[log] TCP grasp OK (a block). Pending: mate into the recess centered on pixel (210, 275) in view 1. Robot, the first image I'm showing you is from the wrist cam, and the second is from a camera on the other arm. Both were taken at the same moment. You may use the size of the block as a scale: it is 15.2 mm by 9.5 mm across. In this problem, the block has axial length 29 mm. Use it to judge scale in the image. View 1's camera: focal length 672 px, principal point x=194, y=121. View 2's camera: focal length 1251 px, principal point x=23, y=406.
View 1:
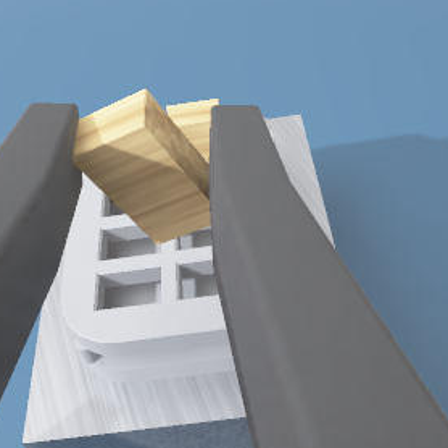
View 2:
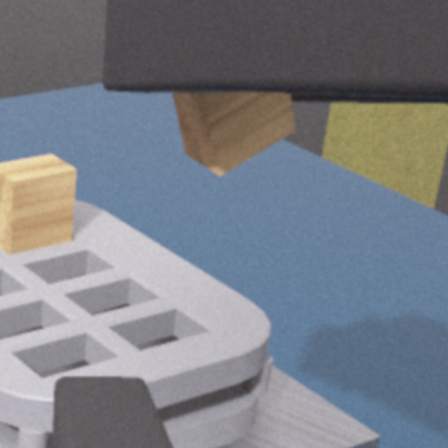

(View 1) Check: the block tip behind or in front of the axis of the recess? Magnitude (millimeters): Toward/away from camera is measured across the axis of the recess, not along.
14.4 mm in front
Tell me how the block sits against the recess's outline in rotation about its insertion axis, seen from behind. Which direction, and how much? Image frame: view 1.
Clockwise, 2 degrees
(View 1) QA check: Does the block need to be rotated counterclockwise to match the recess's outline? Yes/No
Yes
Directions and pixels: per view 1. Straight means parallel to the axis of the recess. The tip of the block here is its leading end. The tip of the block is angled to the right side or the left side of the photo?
It is angled to the right side.
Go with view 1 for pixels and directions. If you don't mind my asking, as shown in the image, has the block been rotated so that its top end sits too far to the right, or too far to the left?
Its top end sits 21° too far to the left.
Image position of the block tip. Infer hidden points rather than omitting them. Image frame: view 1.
x=191, y=214
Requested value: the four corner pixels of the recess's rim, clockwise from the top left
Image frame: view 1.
x=178, y=262, x=240, y=254, x=245, y=289, x=179, y=297
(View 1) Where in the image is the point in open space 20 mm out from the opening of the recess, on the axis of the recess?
x=199, y=224
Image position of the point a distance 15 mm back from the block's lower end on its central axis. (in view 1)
x=150, y=169
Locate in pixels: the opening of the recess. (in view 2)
x=159, y=326
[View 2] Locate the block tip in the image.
x=240, y=144
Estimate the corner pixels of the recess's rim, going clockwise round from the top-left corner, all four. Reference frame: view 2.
x=107, y=323, x=177, y=305, x=211, y=328, x=141, y=348
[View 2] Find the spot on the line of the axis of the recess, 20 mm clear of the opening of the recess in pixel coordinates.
x=170, y=227
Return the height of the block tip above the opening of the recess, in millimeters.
40.2
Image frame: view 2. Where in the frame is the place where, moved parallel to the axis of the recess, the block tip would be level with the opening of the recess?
x=211, y=359
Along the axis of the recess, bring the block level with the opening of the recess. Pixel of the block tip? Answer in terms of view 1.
x=217, y=325
